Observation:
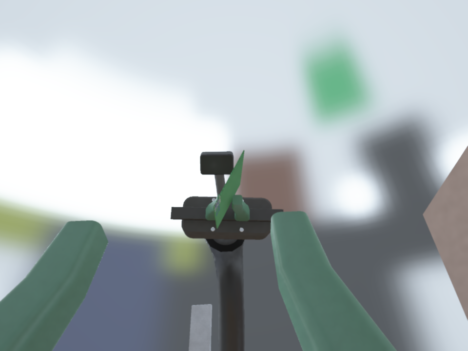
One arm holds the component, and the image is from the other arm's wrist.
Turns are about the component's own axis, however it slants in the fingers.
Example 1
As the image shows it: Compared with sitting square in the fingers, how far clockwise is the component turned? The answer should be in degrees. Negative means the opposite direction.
25.6
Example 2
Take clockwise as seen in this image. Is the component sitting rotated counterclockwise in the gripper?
no
